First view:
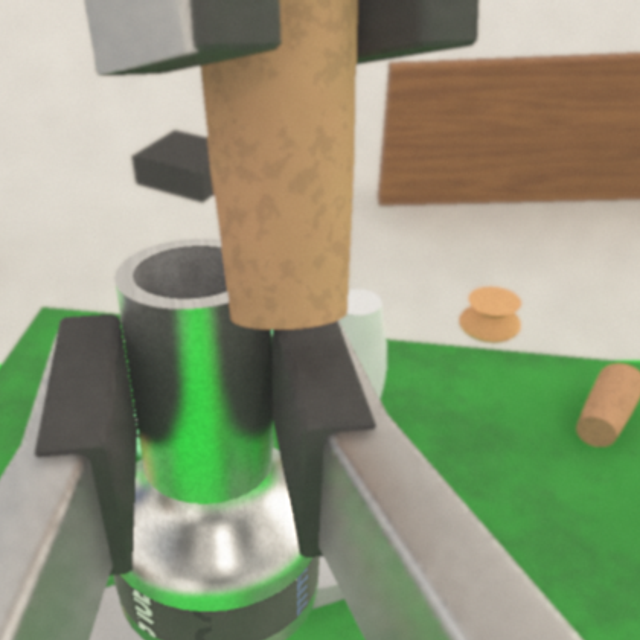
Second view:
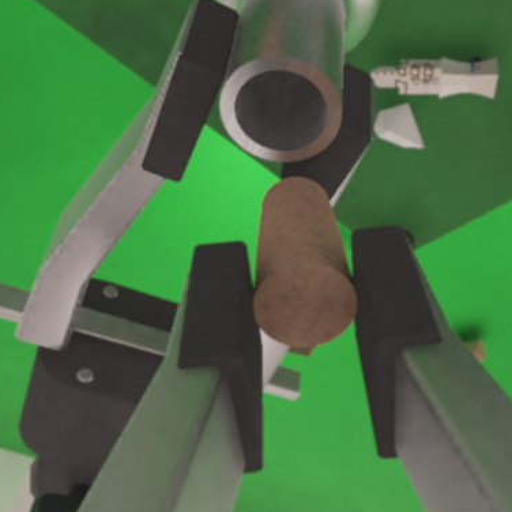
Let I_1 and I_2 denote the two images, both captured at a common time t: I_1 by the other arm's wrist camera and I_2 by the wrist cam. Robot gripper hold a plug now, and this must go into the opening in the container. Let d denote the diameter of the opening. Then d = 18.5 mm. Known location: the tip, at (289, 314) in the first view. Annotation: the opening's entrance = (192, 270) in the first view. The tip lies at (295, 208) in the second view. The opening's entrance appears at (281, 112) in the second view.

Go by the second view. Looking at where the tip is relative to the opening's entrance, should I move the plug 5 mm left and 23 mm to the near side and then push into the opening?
No. Swing the plug's rear end 5° left and 15° to the far side, pivoting on its tip. Then make that move, and slide it straight in.
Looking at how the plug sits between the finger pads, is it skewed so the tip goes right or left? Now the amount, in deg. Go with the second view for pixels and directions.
0°
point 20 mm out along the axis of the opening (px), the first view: (181, 138)
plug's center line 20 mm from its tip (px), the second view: (300, 256)
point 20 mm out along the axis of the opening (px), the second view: (272, 179)
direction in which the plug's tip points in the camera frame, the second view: [-0.07, -0.61, 0.79]
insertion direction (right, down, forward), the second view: [0.04, -0.79, 0.62]
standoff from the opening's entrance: 2 mm
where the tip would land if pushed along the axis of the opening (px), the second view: (296, 201)
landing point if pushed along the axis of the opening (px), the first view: (289, 328)
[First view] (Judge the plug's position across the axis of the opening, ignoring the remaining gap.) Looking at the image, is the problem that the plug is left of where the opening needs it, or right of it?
It's right of it.
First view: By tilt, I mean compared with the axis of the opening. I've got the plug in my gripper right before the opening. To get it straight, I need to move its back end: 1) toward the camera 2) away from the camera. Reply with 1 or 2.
1
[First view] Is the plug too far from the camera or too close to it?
Too close to the camera, by 19 mm.
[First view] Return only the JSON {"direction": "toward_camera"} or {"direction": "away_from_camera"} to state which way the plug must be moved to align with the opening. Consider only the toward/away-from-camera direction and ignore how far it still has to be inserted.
{"direction": "away_from_camera"}
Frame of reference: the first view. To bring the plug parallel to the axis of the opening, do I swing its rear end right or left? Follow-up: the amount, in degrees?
1° right
